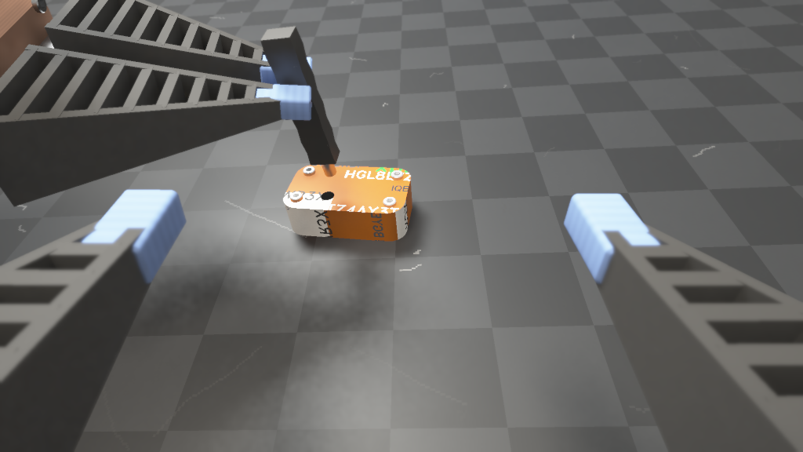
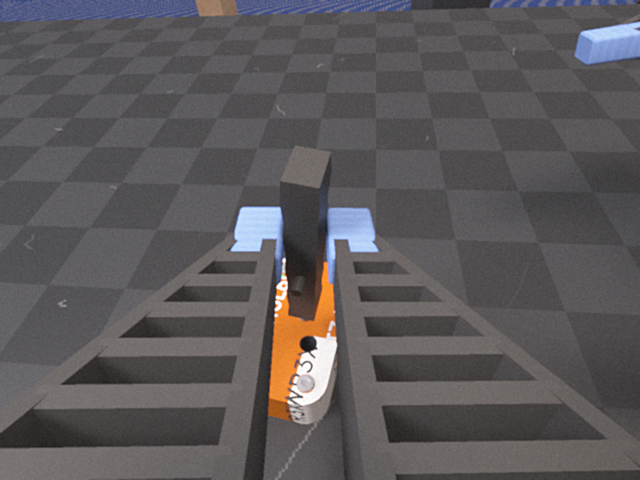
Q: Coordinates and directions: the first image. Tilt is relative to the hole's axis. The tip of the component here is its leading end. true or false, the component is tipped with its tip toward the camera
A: false
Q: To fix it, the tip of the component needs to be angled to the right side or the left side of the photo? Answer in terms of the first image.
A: It needs to be angled to the left side.
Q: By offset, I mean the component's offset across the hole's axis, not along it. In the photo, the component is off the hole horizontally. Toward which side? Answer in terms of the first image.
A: The right side
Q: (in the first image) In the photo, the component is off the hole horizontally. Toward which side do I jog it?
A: The left side
